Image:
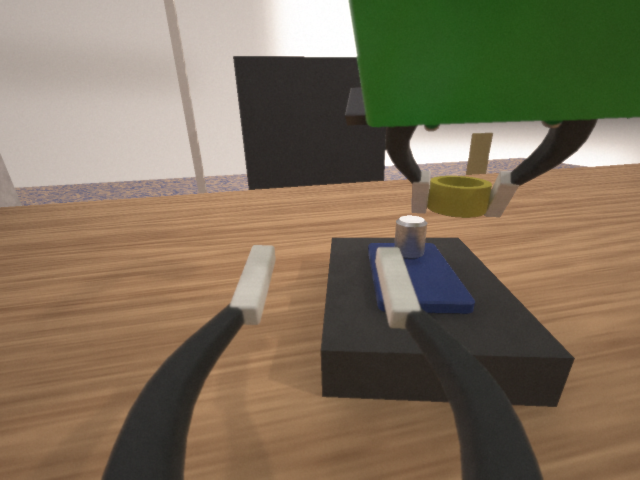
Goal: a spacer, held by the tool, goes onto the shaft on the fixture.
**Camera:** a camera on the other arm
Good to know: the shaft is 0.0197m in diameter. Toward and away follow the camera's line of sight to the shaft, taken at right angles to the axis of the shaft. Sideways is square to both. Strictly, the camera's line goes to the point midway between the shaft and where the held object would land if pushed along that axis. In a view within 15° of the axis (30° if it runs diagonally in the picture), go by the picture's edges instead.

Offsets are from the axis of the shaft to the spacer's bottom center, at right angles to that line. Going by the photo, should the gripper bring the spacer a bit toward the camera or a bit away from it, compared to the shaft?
A bit away from the camera, 18.9 mm.
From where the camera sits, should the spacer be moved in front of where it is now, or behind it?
behind
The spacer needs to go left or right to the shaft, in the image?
Left
